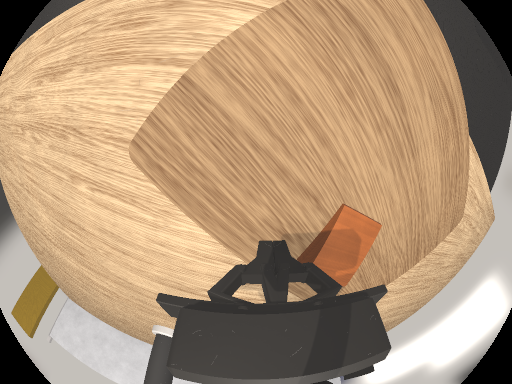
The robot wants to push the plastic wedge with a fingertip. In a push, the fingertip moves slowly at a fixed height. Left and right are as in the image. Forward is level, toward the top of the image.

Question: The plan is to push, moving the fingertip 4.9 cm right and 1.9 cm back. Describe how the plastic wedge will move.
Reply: It slides along with almost no turn.

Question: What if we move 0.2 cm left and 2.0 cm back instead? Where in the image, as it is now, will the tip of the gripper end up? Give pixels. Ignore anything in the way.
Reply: (267, 262)

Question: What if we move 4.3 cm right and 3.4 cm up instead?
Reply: (342, 278)

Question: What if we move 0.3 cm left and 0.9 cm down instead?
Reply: (267, 237)

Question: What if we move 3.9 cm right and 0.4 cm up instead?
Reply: (324, 246)
